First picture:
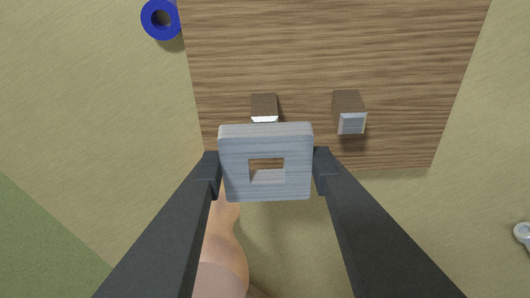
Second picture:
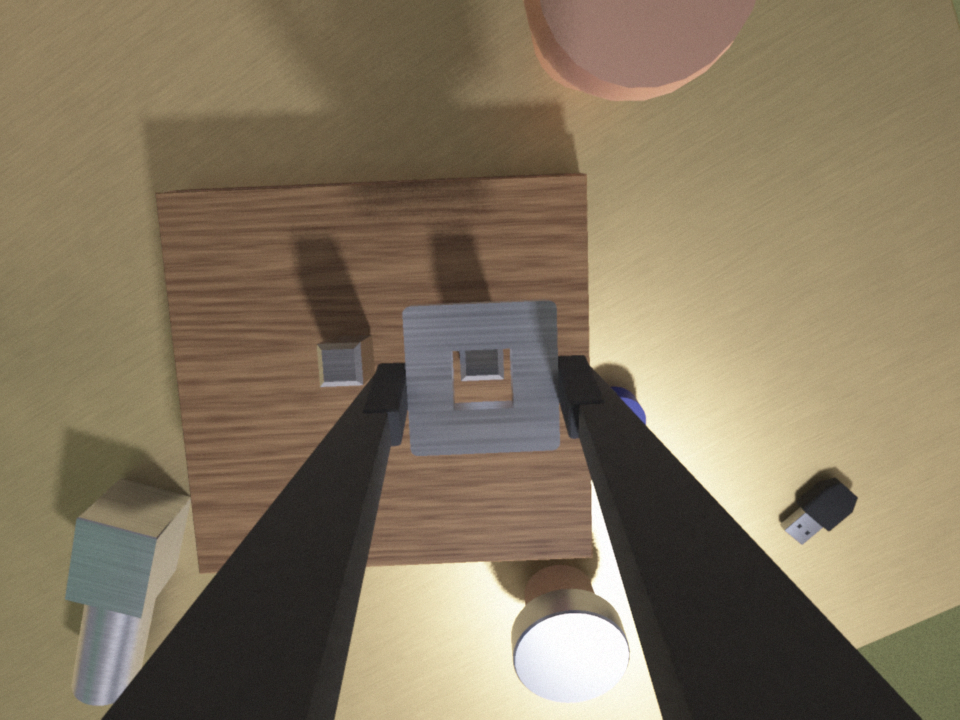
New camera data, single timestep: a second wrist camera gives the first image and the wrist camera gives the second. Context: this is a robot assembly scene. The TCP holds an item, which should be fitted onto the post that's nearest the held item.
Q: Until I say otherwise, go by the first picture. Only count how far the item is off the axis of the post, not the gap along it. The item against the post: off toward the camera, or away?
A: toward the camera

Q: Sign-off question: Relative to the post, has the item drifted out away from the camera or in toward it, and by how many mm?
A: In toward the camera, 0.8 mm
